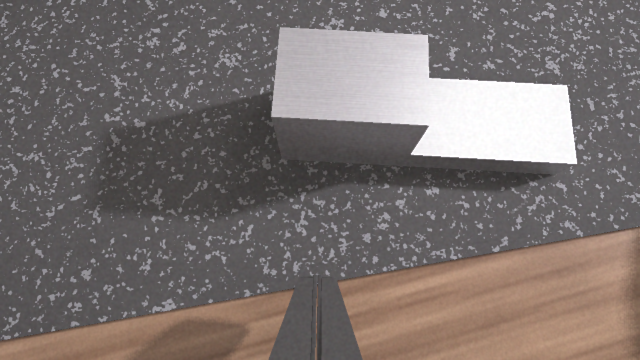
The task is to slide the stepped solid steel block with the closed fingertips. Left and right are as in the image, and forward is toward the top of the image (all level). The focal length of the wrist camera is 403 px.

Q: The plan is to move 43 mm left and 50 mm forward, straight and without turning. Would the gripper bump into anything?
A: No.
